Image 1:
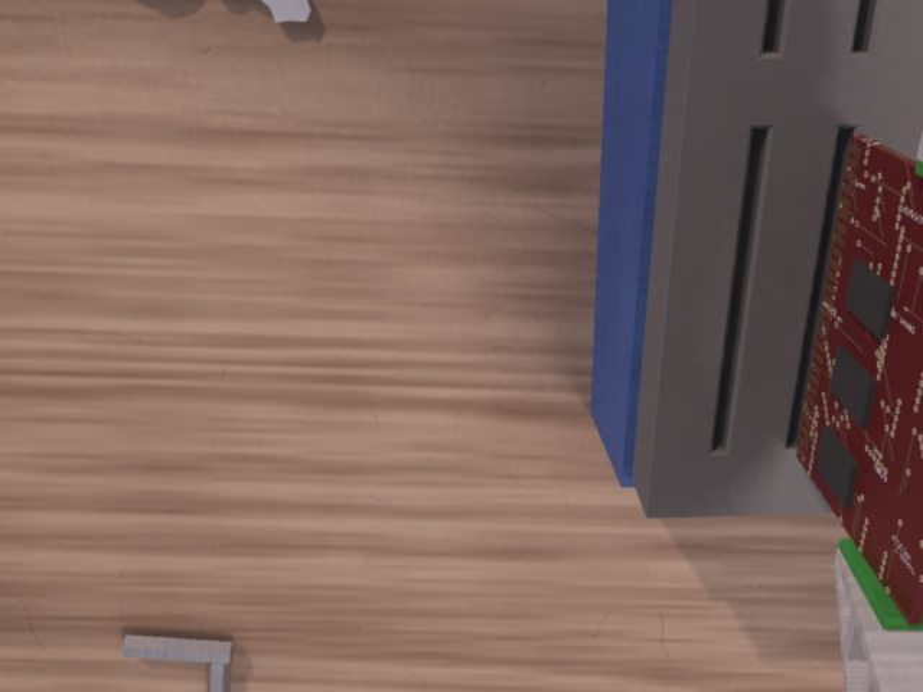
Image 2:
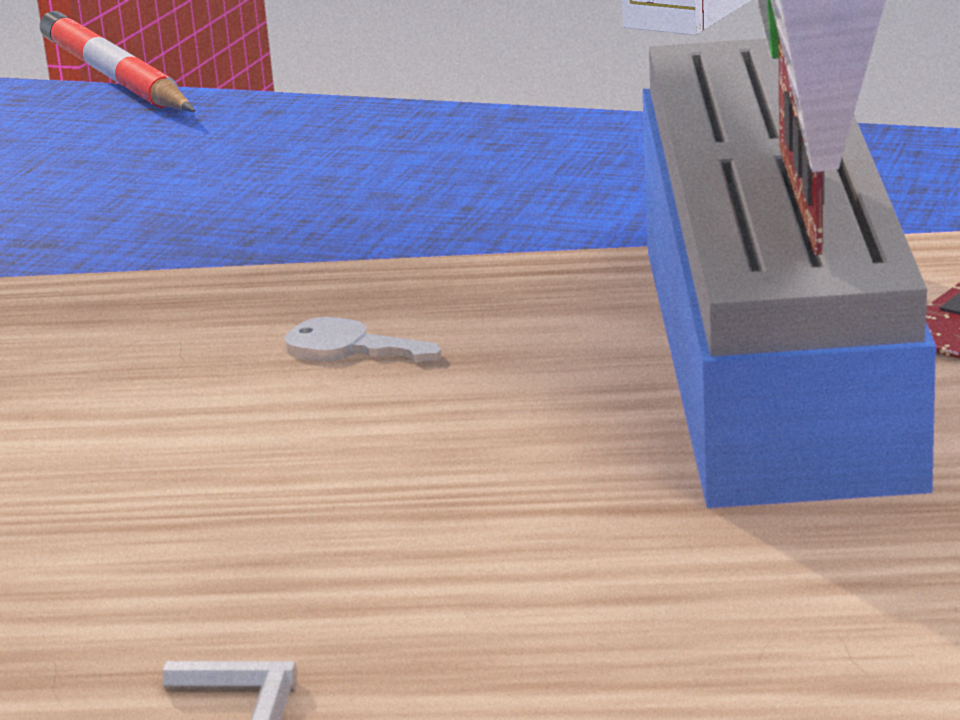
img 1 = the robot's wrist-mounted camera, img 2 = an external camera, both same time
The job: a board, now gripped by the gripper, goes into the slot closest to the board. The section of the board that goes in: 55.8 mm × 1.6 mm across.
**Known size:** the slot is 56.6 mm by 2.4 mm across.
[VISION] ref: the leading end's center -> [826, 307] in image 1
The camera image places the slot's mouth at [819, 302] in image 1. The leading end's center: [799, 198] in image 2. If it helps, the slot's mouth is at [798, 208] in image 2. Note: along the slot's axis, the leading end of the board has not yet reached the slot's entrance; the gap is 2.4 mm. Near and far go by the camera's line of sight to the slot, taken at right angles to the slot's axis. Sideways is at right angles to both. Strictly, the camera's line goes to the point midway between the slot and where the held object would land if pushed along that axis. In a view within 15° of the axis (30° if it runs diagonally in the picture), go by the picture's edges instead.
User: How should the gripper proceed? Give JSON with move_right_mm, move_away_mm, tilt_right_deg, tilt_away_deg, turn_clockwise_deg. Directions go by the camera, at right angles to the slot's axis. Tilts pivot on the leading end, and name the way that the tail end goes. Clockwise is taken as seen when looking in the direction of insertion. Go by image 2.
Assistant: {"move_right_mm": -0.2, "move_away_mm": 0.0, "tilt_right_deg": 1, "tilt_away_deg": 0, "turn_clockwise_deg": 0}
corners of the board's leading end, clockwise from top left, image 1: [850, 139], [861, 139], [805, 451], [796, 452]
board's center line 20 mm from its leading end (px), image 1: [880, 362]
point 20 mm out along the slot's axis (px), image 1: [873, 354]
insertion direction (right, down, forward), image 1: [-0.04, -0.42, 0.91]
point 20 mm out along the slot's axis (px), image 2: [799, 128]
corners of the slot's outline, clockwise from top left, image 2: [776, 156], [786, 156], [823, 265], [812, 266]
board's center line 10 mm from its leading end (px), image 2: [799, 159]
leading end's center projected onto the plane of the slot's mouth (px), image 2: [799, 208]
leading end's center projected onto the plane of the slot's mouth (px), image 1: [820, 302]

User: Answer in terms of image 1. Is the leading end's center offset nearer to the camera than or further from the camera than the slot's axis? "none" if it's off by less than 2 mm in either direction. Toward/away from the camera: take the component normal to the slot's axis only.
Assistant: none
